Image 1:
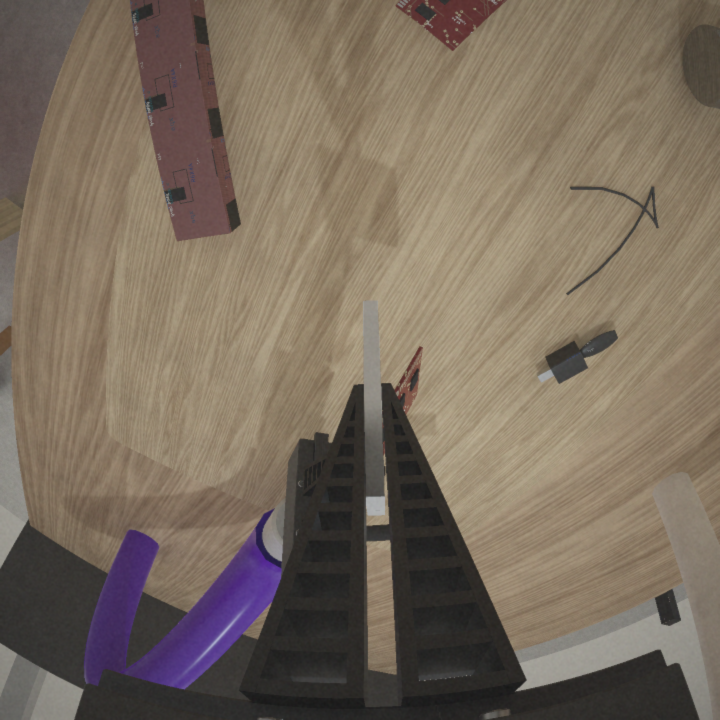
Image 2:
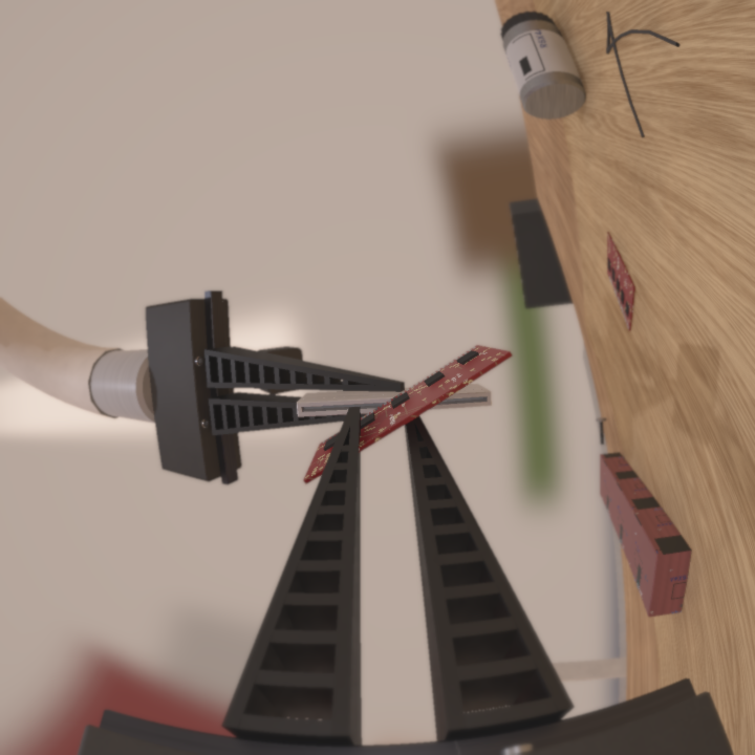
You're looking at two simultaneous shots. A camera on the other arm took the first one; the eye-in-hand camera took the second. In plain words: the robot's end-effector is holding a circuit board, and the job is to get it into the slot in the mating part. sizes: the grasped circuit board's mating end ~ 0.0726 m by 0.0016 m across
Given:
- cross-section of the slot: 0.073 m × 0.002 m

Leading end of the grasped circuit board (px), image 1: (382, 413)
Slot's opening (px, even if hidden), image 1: (374, 417)
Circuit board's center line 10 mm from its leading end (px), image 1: (382, 425)
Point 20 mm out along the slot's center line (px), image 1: (375, 438)
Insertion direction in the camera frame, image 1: [-0.05, -0.58, -0.82]
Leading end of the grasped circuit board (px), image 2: (398, 396)
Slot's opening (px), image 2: (395, 404)
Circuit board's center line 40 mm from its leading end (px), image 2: (406, 419)
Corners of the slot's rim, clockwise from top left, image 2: (304, 407), (484, 396), (484, 401), (304, 411)
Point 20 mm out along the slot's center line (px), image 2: (397, 415)
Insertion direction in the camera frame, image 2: [0.00, -0.12, 0.99]
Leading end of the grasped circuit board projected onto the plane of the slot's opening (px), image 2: (398, 396)
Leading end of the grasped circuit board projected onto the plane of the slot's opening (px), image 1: (382, 413)
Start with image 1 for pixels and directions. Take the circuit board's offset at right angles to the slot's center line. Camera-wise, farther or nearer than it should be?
Farther
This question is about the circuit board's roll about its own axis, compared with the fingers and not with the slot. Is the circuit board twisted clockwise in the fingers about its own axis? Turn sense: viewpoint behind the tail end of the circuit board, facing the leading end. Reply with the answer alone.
No
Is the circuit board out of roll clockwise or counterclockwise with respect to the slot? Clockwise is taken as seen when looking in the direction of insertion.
Counterclockwise
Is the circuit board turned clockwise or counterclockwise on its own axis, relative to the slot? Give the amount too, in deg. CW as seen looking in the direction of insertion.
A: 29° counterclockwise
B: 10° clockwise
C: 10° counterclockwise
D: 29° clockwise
A
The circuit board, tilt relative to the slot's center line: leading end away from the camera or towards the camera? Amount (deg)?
0°
